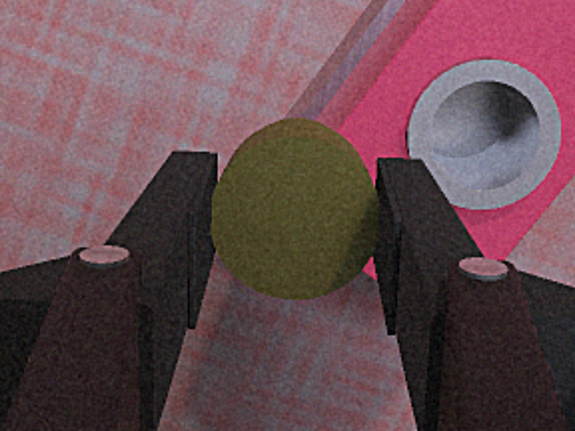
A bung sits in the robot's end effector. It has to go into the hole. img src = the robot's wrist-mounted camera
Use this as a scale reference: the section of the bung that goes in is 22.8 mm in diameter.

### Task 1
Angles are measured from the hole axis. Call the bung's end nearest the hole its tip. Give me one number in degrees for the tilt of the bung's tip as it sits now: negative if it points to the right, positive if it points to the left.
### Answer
-2°
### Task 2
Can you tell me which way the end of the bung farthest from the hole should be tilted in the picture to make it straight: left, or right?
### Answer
Right
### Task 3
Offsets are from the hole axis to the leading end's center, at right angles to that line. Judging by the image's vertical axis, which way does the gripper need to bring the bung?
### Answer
Down
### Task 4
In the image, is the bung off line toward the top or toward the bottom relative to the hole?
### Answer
Toward the top
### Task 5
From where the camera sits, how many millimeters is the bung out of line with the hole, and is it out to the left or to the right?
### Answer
40 mm, to the left
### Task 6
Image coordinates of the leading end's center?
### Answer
[296, 169]
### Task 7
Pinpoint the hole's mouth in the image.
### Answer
[484, 136]
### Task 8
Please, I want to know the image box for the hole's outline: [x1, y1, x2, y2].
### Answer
[428, 80, 540, 189]
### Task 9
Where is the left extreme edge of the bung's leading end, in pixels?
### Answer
[243, 169]
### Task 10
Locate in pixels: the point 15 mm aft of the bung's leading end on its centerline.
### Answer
[296, 196]
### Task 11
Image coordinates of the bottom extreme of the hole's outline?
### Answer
[482, 189]
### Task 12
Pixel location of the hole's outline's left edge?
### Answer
[428, 136]
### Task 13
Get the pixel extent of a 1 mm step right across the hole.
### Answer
4.8
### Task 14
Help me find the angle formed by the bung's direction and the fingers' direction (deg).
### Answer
0
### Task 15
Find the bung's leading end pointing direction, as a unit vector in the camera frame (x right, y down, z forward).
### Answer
[0.00, -0.24, 0.97]
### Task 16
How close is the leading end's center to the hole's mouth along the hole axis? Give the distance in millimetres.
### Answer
35 mm
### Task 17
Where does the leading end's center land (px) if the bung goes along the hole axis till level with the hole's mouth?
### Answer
[292, 123]
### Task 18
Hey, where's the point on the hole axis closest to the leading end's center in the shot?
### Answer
[530, 184]
